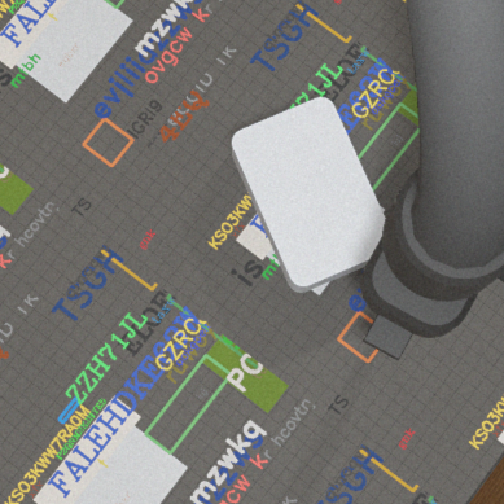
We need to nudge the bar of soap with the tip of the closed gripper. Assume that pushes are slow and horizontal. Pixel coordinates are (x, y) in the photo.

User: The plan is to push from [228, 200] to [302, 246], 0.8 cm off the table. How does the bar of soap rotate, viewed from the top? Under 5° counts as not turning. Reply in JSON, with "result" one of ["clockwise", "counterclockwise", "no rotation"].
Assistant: {"result": "counterclockwise"}
